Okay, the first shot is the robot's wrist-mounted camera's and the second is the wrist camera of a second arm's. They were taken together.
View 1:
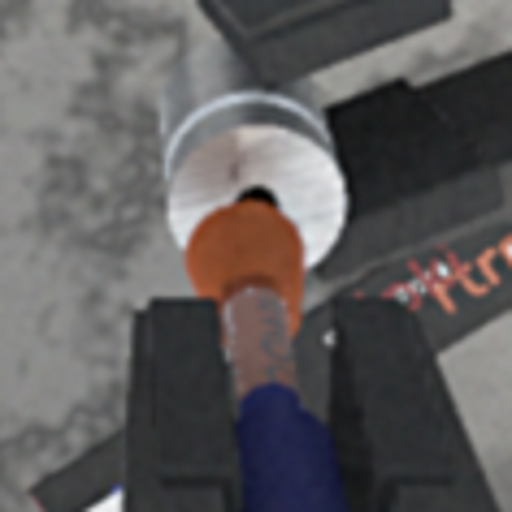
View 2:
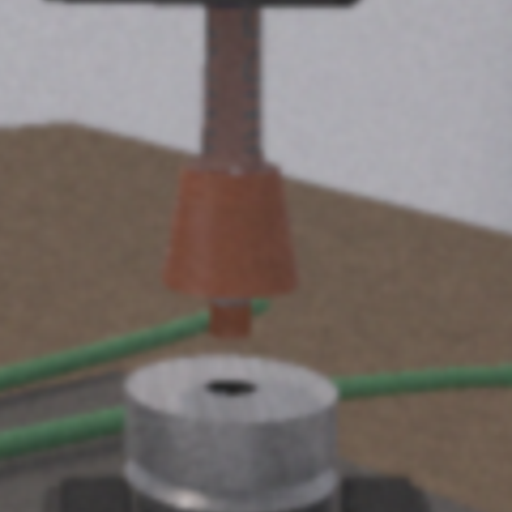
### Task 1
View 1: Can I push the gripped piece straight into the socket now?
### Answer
Not yet. Move the gripped piece 2.0 mm right. Then push it straight in.
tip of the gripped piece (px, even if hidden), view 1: (241, 231)
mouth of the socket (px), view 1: (256, 205)
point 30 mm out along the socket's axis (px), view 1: (289, 382)
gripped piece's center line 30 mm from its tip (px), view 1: (271, 417)
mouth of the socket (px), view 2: (230, 387)
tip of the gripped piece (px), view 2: (230, 333)
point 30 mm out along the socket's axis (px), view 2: (234, 42)
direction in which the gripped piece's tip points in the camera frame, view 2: [-0.01, 1.00, 0.04]
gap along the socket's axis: 4.1 mm
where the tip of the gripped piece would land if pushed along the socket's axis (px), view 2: (229, 380)
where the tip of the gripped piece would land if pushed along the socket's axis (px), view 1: (237, 210)
